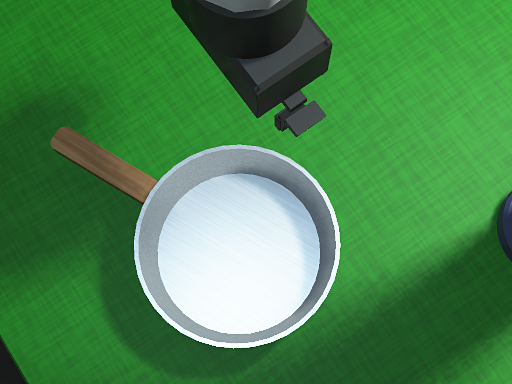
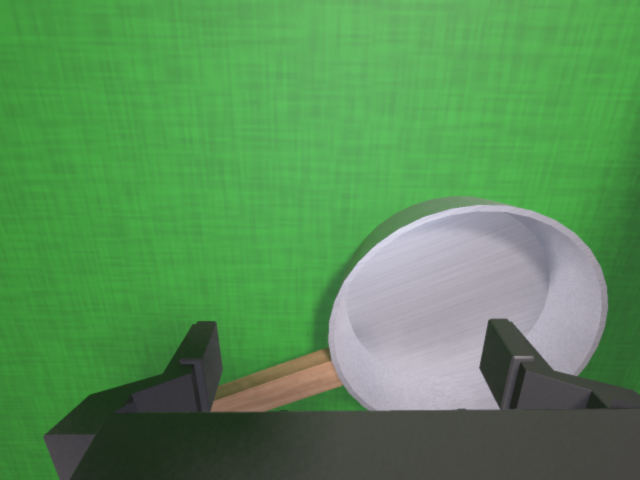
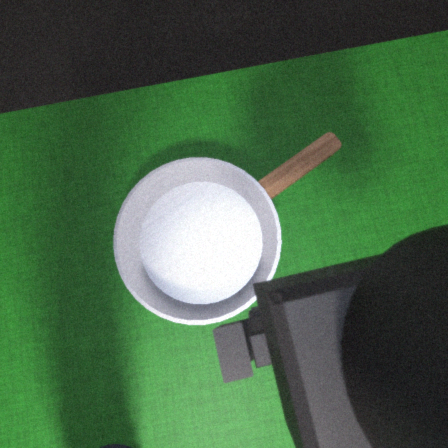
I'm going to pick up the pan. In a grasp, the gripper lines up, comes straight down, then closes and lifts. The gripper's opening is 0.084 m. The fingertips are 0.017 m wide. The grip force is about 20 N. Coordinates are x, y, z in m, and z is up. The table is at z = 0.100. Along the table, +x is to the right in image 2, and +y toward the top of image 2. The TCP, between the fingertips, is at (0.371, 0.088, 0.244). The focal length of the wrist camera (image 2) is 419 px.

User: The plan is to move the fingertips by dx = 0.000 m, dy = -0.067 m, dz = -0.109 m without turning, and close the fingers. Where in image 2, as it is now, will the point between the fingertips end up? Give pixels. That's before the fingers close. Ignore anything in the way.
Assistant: (334, 319)

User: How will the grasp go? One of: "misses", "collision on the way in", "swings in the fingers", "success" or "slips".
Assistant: swings in the fingers
